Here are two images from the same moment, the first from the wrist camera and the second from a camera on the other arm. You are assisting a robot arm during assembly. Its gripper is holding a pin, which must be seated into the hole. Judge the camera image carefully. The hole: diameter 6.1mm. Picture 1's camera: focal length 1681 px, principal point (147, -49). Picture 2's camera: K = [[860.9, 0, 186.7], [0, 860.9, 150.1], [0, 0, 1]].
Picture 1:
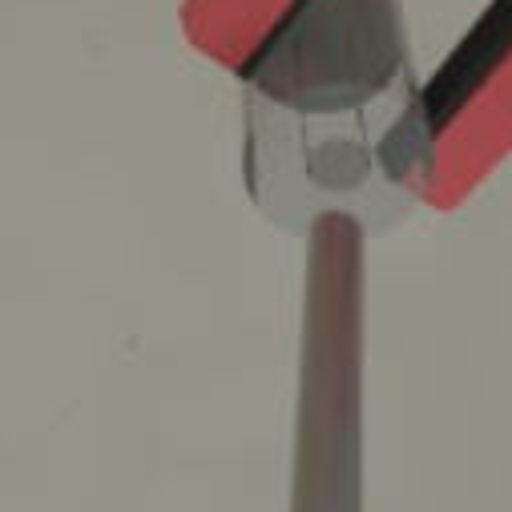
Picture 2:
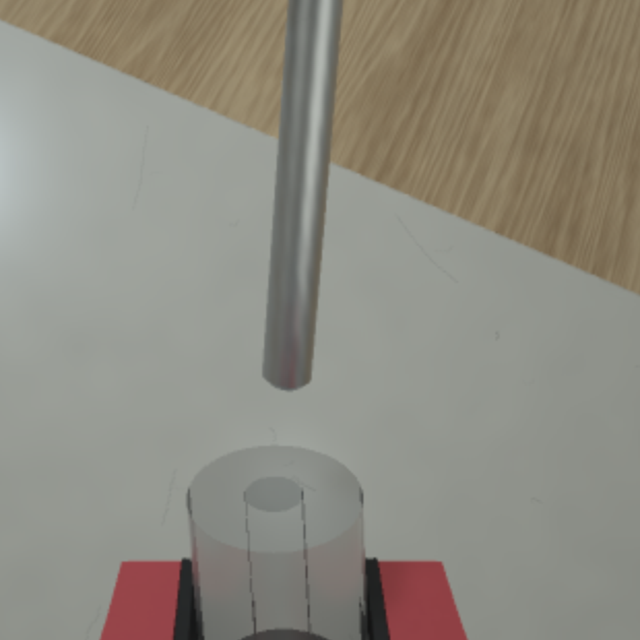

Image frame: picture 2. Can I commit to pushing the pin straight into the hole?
No. Tilt the pin's back end 7 degrees left, pivoting on its leading end. Shift the pin 1.9 mm left and 0.7 mm away from the camera. Then guide it straight in.

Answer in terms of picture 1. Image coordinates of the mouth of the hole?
(338, 165)

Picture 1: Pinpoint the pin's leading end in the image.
(336, 230)

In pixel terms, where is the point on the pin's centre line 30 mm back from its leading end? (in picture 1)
(328, 444)

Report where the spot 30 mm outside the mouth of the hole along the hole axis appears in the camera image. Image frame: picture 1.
(364, 371)

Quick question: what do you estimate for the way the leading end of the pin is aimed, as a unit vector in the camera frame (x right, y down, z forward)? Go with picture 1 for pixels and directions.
[0.12, -0.36, 0.92]

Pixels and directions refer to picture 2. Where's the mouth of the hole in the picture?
(273, 493)

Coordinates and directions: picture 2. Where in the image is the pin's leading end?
(286, 382)

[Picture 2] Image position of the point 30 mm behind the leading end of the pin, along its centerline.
(308, 87)

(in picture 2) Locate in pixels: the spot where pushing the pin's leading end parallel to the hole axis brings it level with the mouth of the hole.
(292, 497)

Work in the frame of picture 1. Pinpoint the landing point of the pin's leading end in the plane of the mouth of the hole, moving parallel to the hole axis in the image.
(326, 150)

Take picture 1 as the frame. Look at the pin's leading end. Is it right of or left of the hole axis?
left

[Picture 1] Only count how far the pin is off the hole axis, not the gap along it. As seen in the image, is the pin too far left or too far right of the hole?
Too far left
